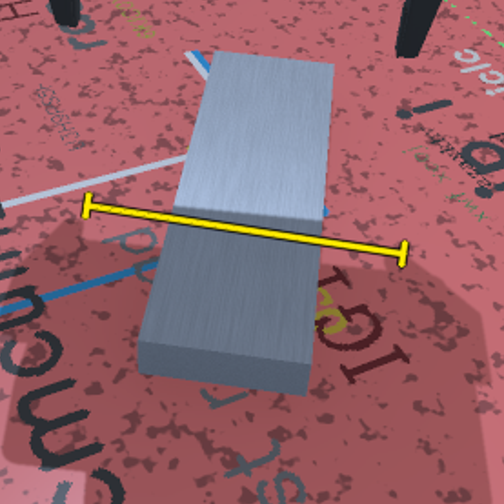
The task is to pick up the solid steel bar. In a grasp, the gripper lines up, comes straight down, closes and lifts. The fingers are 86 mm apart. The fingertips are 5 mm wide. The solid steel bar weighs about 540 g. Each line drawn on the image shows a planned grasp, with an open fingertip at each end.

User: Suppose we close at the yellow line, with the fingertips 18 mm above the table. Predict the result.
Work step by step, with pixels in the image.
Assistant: Open fingertips: (87, 205) and (403, 253)
Way in: clear.
Between the pads: nothing. They close 5 mm short of it.
Answer: The fingers miss it, and close on air.
